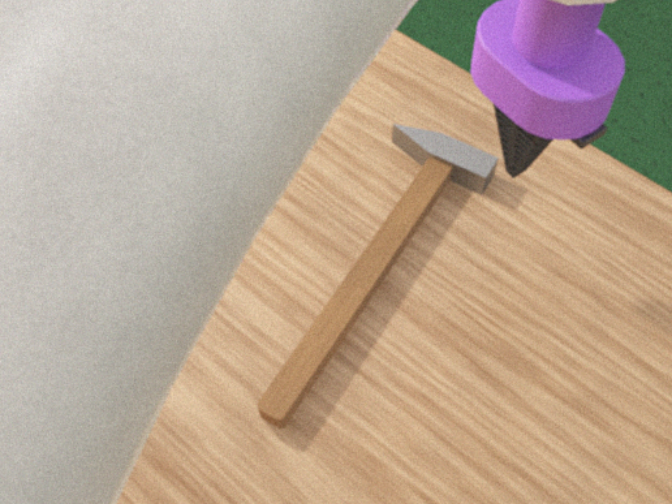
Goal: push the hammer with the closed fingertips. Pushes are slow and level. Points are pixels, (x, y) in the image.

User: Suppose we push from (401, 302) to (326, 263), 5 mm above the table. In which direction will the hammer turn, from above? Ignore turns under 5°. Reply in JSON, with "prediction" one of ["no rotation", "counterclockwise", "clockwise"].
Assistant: {"prediction": "clockwise"}
